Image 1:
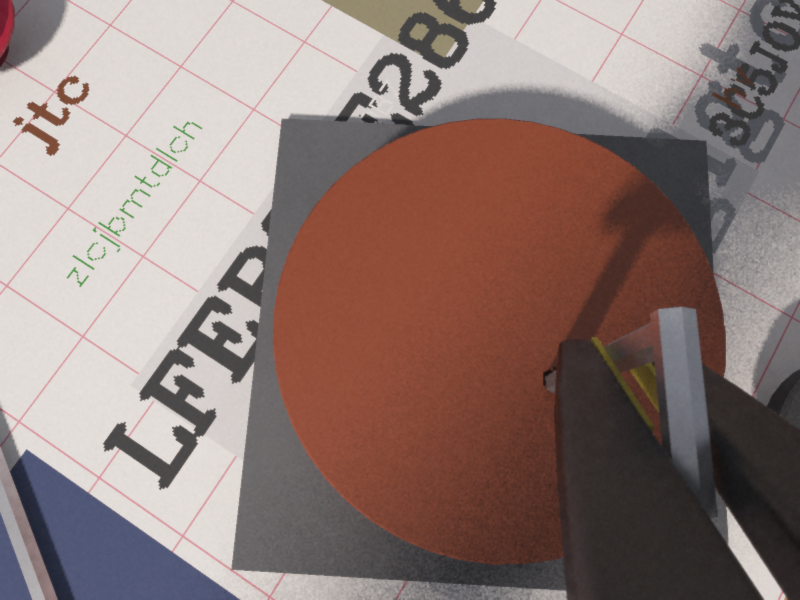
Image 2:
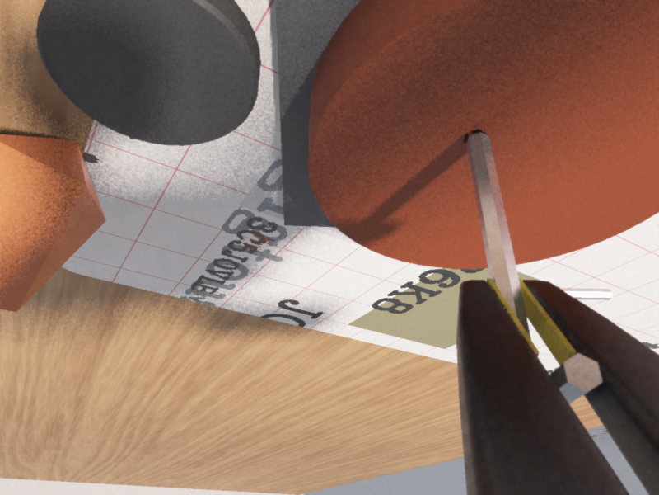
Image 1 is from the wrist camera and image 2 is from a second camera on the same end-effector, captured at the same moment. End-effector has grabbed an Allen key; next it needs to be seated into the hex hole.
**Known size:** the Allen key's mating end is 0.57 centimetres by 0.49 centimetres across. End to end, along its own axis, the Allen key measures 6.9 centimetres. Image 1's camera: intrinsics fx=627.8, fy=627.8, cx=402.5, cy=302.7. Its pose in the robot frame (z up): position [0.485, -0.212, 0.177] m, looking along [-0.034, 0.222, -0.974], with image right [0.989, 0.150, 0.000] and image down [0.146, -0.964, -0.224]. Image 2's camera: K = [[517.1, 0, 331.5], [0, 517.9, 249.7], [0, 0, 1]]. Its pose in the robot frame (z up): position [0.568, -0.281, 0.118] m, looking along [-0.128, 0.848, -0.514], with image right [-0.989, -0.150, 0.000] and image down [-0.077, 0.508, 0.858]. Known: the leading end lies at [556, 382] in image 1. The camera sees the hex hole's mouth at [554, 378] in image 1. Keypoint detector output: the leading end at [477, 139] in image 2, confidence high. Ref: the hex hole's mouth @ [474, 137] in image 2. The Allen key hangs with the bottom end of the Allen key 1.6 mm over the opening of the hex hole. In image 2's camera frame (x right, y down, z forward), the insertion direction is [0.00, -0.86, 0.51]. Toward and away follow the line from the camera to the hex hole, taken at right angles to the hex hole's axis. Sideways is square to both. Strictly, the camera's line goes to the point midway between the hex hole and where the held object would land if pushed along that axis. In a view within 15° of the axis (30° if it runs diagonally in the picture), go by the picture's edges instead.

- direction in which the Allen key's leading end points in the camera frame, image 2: [0.00, -0.86, 0.51]
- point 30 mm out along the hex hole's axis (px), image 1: [591, 362]
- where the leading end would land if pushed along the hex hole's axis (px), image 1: [554, 383]
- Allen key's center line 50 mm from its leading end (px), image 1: [631, 350]
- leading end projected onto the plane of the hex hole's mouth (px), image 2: [476, 134]

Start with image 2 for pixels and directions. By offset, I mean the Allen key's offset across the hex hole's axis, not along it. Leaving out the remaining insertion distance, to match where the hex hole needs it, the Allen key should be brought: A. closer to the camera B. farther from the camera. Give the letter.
B

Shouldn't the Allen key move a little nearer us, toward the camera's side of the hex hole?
No
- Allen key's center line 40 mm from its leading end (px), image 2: [505, 283]
